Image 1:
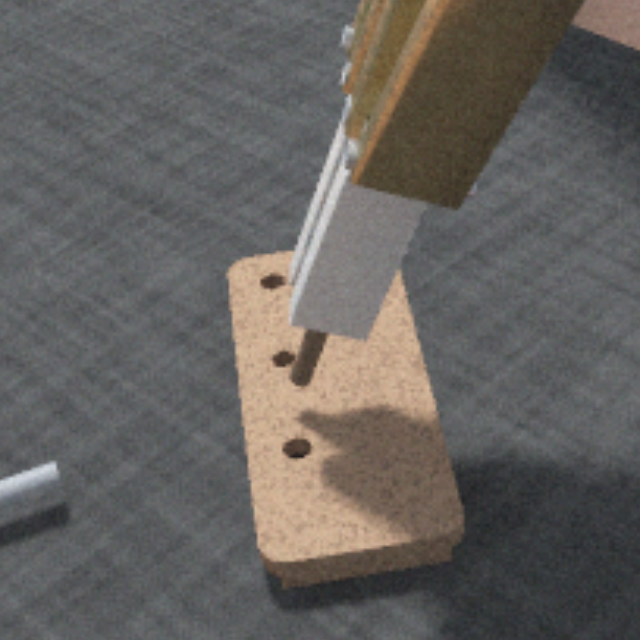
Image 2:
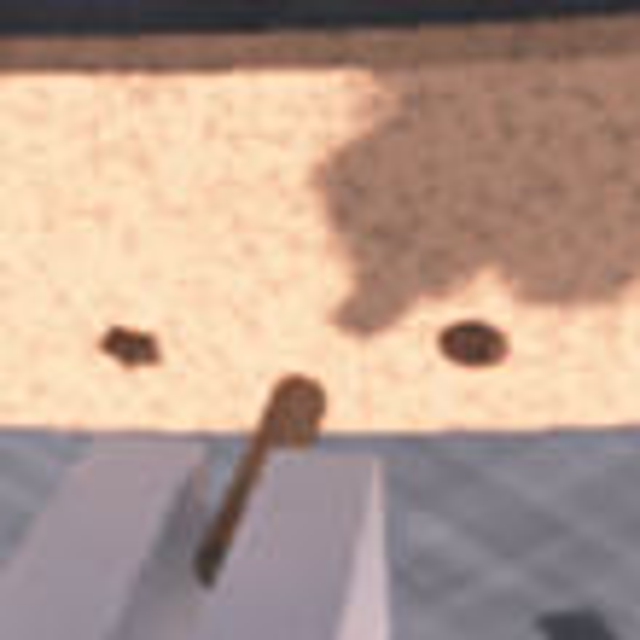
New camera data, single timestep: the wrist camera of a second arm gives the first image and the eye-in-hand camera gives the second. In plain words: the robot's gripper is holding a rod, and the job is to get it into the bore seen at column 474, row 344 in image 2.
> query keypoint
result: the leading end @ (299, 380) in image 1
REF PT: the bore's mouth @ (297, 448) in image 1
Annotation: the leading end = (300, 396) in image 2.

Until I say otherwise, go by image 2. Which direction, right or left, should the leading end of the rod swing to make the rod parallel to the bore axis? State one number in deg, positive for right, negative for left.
-4
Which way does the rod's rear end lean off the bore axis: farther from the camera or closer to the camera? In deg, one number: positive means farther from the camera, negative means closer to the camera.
-21
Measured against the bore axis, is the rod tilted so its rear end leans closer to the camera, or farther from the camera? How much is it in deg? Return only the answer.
Closer, 21°
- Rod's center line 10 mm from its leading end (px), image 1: (311, 348)
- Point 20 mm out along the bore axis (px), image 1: (286, 383)
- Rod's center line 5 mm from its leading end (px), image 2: (289, 423)
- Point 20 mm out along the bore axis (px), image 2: (448, 523)
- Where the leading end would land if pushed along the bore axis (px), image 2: (315, 326)
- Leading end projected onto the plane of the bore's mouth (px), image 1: (303, 406)
